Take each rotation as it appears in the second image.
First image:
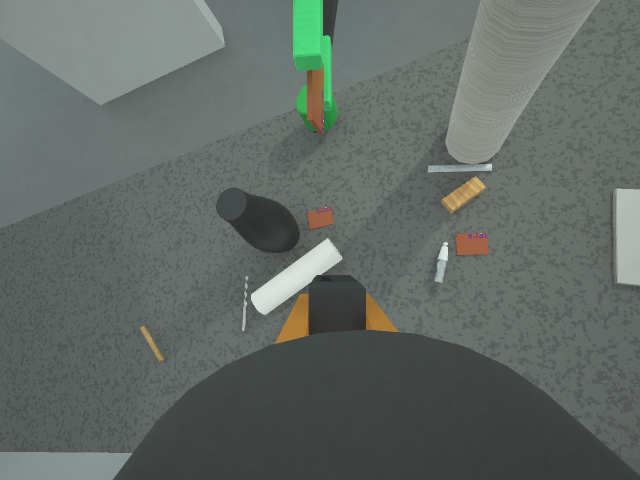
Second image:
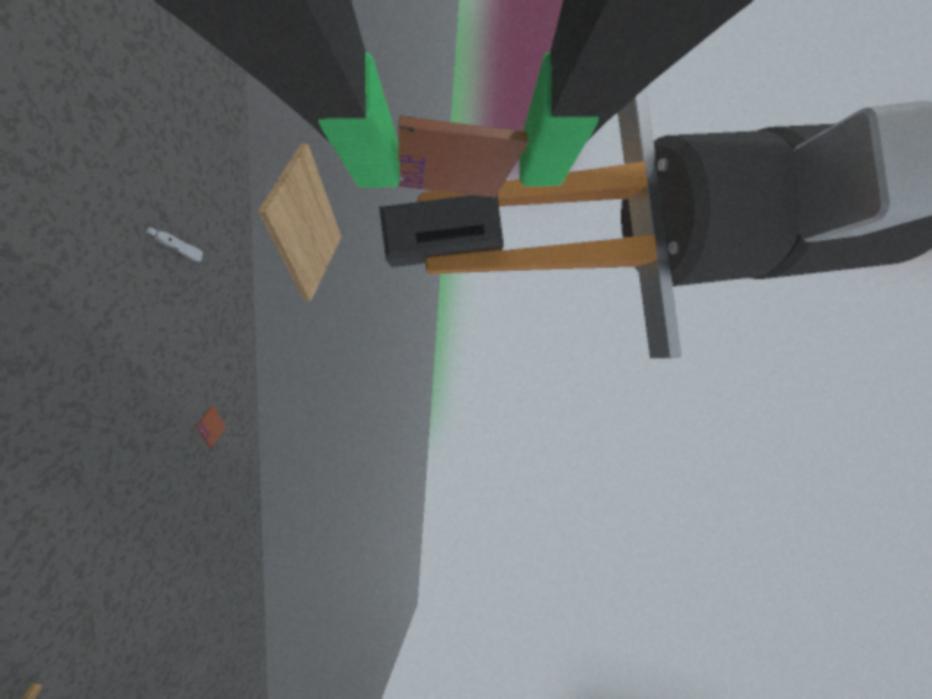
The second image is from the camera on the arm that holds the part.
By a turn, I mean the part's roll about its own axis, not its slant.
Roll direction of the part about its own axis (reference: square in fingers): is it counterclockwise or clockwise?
Clockwise
